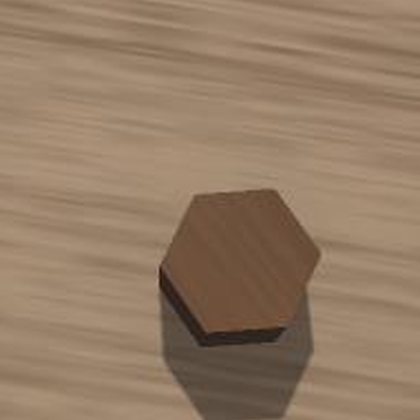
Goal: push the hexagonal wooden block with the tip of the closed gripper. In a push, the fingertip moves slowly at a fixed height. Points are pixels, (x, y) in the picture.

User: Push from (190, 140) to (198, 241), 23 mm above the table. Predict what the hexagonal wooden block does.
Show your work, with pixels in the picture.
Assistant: In the picture, it goes mostly down.
The center of mass is at (236, 271).
The push's line passes left of the center of mass.
Pushing down, left of the center of mass, turns it counterclockwise.
Answer: It slides, and turns counterclockwise by about 20° (seen from above).
